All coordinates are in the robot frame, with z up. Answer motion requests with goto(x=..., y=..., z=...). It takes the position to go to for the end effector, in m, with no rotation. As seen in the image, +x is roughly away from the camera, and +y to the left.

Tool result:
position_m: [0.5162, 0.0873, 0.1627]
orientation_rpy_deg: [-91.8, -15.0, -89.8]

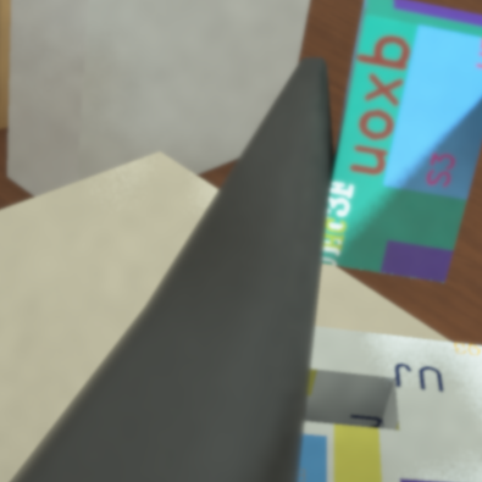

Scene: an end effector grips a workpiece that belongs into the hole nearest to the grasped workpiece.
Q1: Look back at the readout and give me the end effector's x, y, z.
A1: [0.5162, 0.0873, 0.1627]
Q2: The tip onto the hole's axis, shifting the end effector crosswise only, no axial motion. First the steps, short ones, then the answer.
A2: Now at [0.5162, 0.0873, 0.1627]
Move by [0.0032, -0.0001, 0.0000]
x: 0.5162 + 0.0032 = 0.5194
y: 0.0873 - 0.0001 = 0.0872
z: 0.1627 + 0.0000 = 0.1627
Answer: goto(x=0.5194, y=0.0872, z=0.1627)
